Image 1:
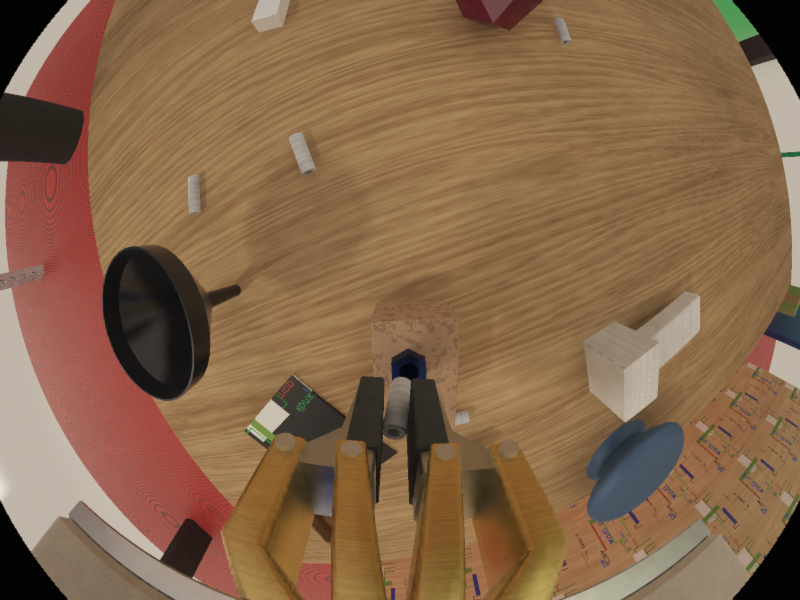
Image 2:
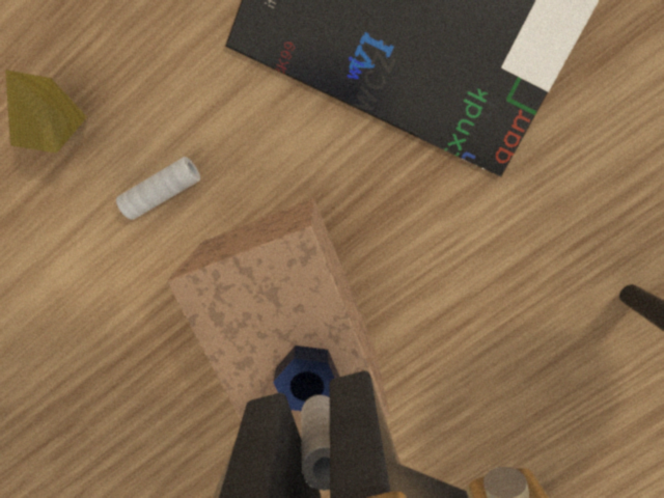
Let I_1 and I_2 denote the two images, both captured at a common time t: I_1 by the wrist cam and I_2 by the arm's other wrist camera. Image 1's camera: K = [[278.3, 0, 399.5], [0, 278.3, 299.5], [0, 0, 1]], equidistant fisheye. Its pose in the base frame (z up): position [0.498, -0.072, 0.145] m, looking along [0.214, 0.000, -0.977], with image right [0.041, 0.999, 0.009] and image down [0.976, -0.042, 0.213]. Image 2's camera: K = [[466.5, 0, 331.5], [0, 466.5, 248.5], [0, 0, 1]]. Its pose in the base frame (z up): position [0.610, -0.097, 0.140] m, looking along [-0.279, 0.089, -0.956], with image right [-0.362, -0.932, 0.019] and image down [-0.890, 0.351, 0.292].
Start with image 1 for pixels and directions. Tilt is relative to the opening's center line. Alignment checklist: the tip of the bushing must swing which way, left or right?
left
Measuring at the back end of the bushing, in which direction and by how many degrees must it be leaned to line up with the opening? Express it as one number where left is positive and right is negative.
-8°
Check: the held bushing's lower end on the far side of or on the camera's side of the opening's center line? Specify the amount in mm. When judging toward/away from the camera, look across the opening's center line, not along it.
camera's side, 0.6 mm
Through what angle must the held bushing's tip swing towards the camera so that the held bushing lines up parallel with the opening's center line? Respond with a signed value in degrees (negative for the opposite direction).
-12
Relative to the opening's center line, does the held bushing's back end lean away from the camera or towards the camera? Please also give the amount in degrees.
away, 12°
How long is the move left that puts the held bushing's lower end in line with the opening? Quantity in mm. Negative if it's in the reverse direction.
-3.1
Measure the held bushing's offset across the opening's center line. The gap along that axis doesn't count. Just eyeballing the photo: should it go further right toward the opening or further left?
It should go further right.
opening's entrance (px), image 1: (409, 372)
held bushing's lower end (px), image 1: (401, 384)
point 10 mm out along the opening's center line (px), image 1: (410, 384)
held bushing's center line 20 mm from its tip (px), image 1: (395, 424)
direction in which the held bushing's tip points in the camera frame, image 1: [0.11, -0.41, 0.90]
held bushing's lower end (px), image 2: (319, 412)
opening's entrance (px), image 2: (306, 386)
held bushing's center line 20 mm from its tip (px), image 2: (323, 458)
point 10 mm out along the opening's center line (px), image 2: (305, 412)
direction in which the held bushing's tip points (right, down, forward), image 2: [-0.07, -0.06, 1.00]
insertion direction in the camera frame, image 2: [-0.02, -0.29, 0.96]
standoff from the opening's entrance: 11.0 mm
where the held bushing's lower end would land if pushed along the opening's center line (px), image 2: (319, 384)
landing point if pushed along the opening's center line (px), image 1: (401, 371)
